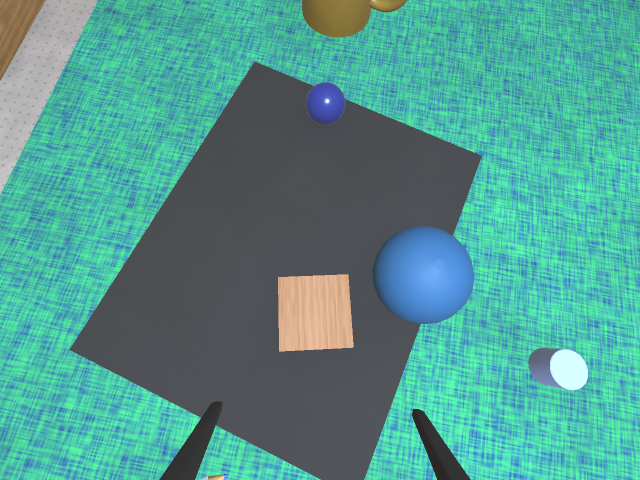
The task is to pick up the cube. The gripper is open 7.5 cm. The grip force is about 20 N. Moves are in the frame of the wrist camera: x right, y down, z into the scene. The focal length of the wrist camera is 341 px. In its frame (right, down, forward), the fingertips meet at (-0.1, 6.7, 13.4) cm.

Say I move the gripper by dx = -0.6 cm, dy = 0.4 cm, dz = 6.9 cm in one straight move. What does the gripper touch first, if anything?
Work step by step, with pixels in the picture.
Path of the gripper's tip: (318, 409) to (308, 359)
Height above the table: 13.2 cm to 6.4 cm
Nothing is in the way.
Answer: Nothing
